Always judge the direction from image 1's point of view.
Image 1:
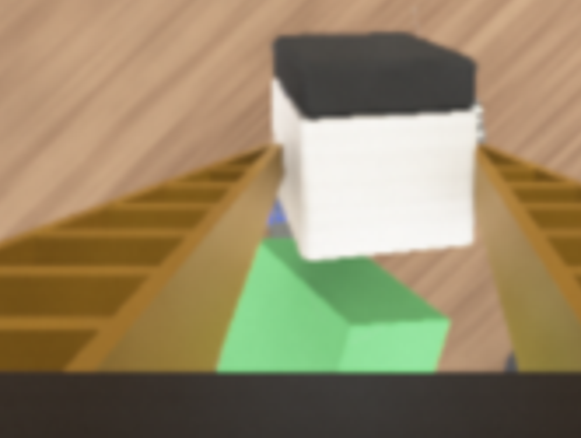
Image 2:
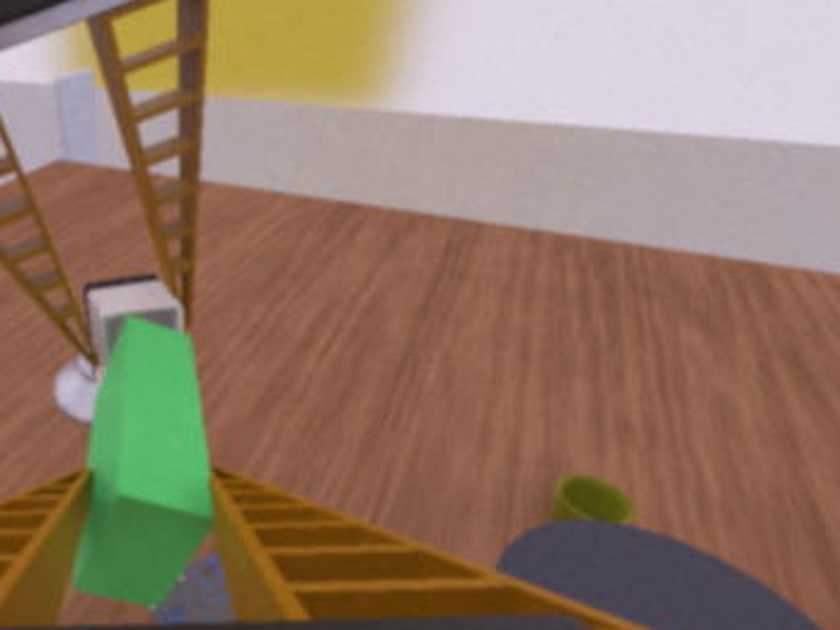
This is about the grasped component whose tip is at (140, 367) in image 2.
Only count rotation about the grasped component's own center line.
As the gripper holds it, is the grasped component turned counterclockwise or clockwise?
counterclockwise
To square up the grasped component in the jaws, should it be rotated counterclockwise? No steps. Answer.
no
